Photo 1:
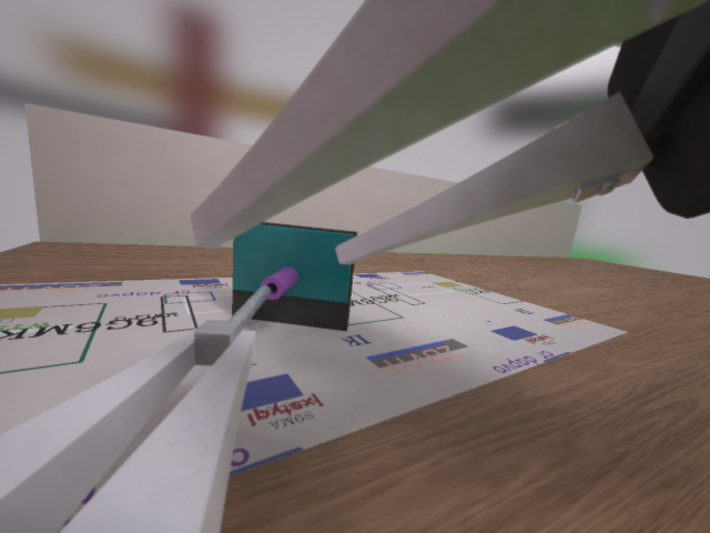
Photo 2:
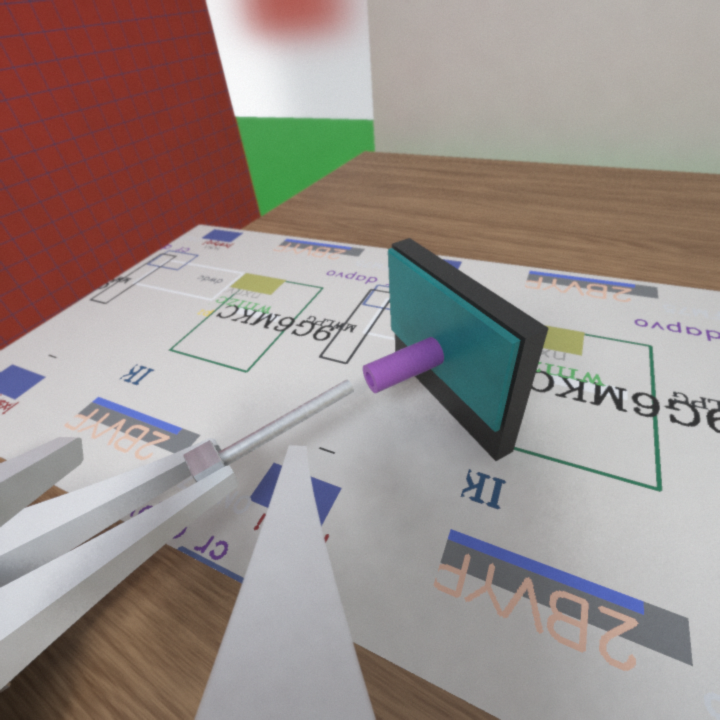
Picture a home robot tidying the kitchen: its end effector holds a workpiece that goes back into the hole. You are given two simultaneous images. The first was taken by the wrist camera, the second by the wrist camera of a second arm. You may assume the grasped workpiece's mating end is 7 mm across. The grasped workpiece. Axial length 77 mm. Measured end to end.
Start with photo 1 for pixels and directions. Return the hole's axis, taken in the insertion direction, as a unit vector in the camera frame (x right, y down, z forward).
[0.09, -0.19, 0.98]
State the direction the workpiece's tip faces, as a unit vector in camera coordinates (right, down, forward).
[-0.03, -0.23, 0.97]
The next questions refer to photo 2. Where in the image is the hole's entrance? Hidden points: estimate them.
(369, 379)
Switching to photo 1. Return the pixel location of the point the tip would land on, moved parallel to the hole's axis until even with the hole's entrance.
(271, 287)
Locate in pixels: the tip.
(265, 291)
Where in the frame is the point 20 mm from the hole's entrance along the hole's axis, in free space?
(259, 296)
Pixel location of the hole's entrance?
(271, 288)
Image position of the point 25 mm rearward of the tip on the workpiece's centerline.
(253, 304)
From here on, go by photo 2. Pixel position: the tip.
(349, 385)
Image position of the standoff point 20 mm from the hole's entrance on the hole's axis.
(332, 395)
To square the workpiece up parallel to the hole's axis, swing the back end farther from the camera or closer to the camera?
farther
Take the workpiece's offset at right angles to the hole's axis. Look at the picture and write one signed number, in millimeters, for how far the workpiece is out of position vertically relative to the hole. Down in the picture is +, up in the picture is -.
-1.0 mm
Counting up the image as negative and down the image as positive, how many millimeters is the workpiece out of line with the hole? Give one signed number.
-1.0 mm
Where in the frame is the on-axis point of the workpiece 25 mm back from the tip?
(304, 412)
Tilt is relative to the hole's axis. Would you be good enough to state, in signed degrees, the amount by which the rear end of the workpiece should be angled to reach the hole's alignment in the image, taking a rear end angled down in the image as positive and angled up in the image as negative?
-6°
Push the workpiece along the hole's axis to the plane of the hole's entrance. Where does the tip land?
(369, 377)
